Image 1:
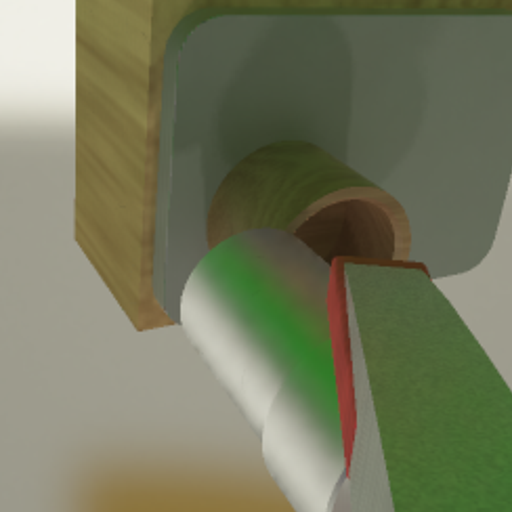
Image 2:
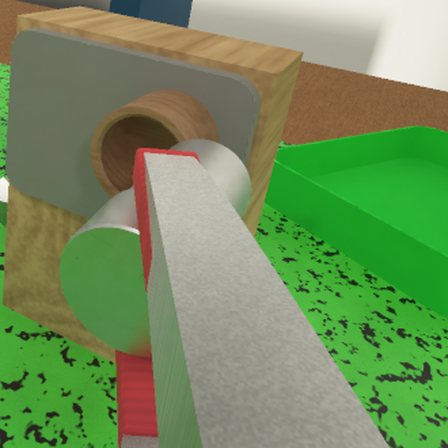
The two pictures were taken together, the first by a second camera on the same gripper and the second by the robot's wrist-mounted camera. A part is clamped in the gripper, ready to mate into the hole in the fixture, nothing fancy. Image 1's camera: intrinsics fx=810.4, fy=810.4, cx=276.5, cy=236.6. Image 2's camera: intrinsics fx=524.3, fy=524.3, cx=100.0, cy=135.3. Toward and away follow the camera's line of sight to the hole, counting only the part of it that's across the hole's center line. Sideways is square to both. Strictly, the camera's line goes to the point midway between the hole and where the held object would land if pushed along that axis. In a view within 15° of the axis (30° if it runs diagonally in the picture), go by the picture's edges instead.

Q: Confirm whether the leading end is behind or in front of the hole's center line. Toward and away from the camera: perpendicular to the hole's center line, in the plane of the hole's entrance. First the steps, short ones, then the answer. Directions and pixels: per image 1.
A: Image 1: leading end at (246, 291), hole at (339, 267)
Image 2: leading end at (204, 181), hole at (139, 161)
Let g be the gap along the axis, d the offset away from image 1's camera, and s the offset downward in image 1
s ≈ 15.6 mm
In image 1 it looks -10.1 mm out along the axis: 0.72 g + 0.7 d - 0.05 s = -10.1
In image 2 it looks 15.7 mm across the axis (down is positive): -1.0 d + 0.09 s = 15.7
Solving: g = 1.0 mm, d = -14.3 mm
Answer: In front
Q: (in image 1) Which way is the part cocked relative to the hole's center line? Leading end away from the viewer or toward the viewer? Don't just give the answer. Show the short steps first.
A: If it were straight, the part would be seen about 42° from end-on
It's seen about 39° from end-on
Its tail end leans 42 - 39 = 3° toward the viewer, so its leading end points away from the viewer
Answer: Away
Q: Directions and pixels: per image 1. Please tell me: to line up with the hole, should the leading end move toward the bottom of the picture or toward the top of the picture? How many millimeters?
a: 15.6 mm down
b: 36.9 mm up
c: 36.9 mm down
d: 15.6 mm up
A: d
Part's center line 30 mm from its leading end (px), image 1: (328, 381)
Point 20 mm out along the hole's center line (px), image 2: (108, 185)
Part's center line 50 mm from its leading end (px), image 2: (135, 278)
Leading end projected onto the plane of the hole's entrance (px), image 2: (205, 180)
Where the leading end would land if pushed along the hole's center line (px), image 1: (244, 289)
